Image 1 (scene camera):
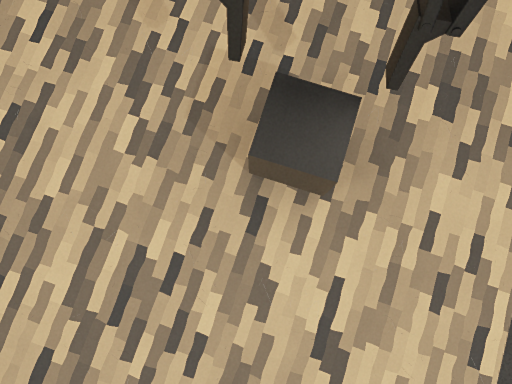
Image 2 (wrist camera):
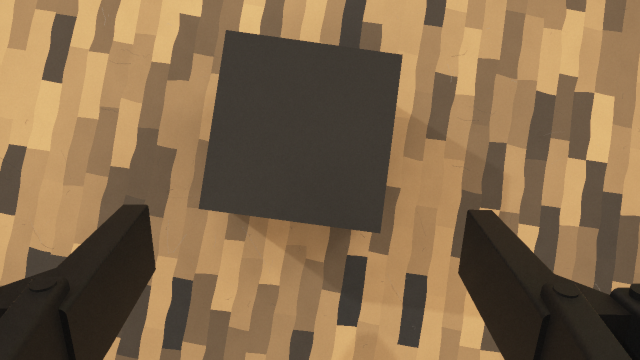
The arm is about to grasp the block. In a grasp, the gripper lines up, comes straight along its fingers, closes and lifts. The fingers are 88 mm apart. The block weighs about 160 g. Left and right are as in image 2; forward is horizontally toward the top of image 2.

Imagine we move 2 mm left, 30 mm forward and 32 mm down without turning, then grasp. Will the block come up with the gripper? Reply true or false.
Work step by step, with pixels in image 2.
Open fingertips: [177, 147] and [425, 151]
Their height above the table: 35 mm
Way in: clear.
The fingers overlap it by 24 mm from their tips.
Width at the pads: 60 mm
Once gripped, the pads press on it about 5° from head-on.
Weight: about 160 g
Center of mass: [303, 142]
The pads can hold that.
Answer: true

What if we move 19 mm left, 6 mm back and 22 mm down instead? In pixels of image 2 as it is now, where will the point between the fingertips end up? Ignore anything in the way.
[251, 256]

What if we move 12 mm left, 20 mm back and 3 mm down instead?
[267, 309]
